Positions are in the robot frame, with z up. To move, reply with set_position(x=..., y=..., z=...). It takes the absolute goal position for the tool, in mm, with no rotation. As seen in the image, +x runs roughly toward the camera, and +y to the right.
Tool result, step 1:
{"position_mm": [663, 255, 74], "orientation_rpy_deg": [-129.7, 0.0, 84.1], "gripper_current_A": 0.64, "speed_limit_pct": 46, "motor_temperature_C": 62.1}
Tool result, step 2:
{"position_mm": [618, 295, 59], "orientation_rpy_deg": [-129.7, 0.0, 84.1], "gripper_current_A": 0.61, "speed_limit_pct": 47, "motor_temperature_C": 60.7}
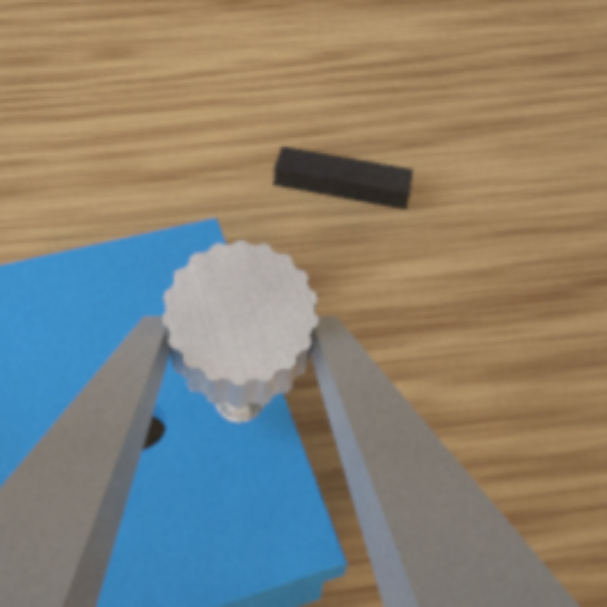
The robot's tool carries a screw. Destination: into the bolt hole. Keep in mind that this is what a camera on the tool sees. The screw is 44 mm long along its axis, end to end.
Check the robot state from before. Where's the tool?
[618, 295, 59]
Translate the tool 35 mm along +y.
set_position(x=618, y=330, z=59)
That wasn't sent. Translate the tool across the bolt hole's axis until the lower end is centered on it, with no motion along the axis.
set_position(x=617, y=271, z=59)
